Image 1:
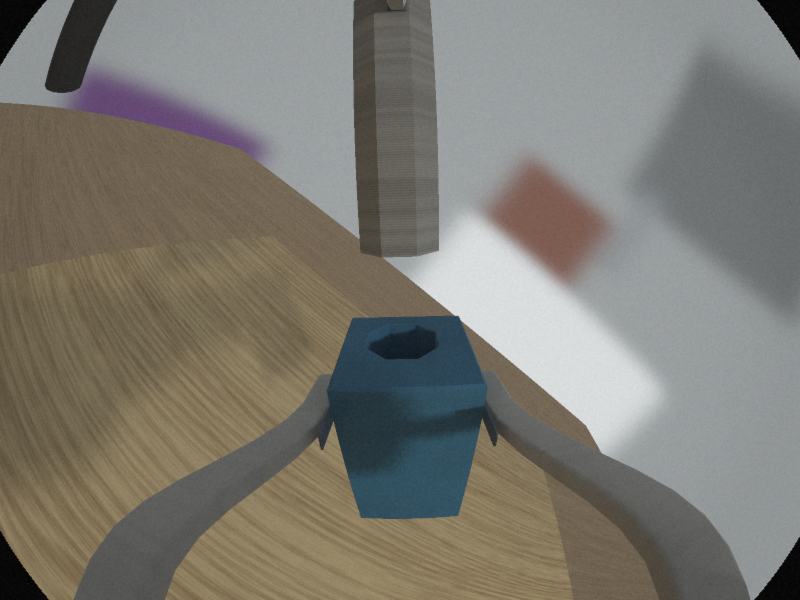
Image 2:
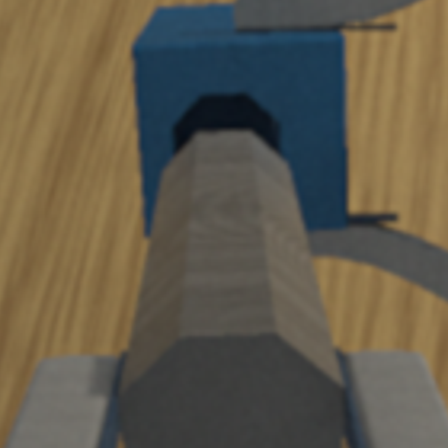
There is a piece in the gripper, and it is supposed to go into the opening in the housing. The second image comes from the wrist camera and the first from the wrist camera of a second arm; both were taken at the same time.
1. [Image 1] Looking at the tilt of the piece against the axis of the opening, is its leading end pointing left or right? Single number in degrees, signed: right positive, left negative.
0
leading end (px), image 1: (399, 248)
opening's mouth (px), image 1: (402, 339)
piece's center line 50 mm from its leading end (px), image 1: (393, 63)
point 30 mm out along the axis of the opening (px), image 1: (399, 237)
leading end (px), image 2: (226, 191)
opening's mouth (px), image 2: (226, 147)
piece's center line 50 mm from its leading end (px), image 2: (230, 331)
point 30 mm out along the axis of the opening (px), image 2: (226, 196)
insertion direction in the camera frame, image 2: [0.03, -0.20, 0.98]
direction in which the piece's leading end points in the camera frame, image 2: [0.02, -0.20, 0.98]
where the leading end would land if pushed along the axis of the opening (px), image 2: (226, 147)
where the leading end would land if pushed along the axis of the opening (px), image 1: (402, 339)
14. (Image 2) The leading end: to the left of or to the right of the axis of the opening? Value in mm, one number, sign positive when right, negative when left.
0
